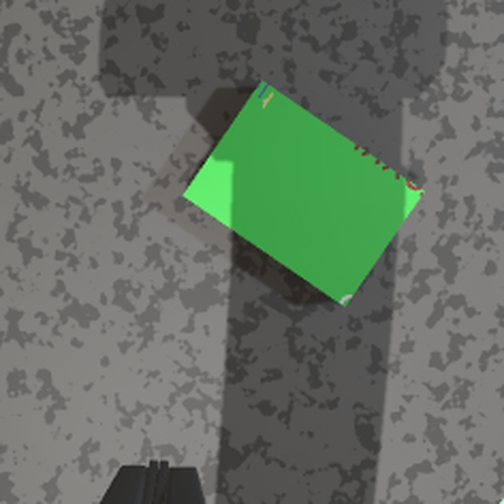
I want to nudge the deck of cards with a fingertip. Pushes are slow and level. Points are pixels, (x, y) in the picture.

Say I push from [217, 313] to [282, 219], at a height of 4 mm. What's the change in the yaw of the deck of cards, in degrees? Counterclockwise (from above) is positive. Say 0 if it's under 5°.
0
